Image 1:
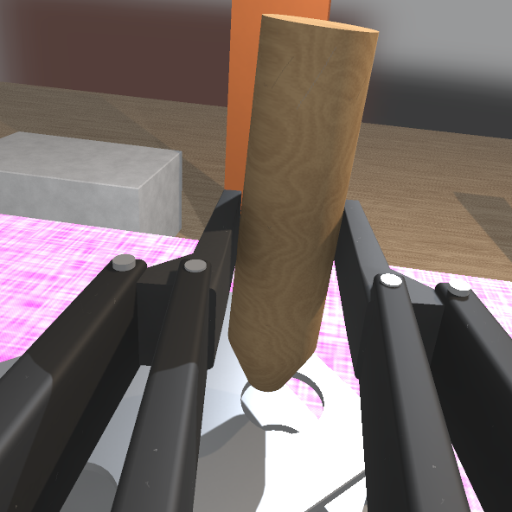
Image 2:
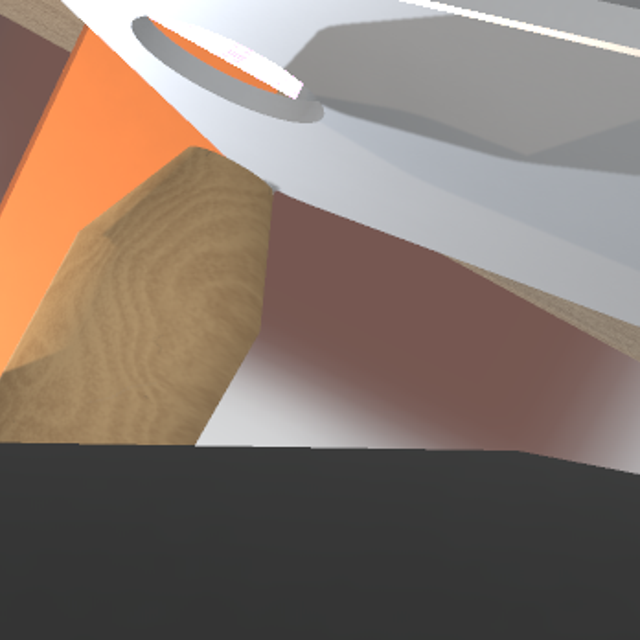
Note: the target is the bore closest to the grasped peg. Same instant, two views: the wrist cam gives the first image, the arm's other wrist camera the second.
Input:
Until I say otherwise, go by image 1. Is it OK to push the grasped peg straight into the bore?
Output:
No. Swing the grasped peg's rear end 2.8° to the left, pivoting on its leading end. Shift the grasped peg 6.8 mm to the right and 3.1 mm away from the viewer. Then push it straight in.
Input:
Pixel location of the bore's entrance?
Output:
(282, 398)
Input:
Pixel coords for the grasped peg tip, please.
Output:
(266, 376)
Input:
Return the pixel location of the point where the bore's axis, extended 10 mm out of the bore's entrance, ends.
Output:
(284, 378)
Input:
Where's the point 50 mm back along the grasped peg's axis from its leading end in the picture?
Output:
(284, 260)
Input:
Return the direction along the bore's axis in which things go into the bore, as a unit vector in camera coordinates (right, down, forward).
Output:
[-0.09, 0.93, 0.36]
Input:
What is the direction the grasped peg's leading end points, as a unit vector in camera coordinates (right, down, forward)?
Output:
[-0.14, 0.91, 0.38]
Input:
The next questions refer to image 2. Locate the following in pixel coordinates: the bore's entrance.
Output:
(226, 72)
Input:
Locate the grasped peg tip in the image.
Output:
(230, 171)
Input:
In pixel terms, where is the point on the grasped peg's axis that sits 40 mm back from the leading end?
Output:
(101, 403)
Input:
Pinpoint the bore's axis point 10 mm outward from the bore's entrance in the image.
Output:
(196, 133)
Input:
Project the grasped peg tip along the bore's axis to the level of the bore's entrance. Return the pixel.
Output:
(271, 89)
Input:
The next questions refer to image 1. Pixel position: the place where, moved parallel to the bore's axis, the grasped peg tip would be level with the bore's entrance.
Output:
(264, 403)
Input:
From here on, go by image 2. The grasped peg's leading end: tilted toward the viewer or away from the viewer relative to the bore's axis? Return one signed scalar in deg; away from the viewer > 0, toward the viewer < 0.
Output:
1.6
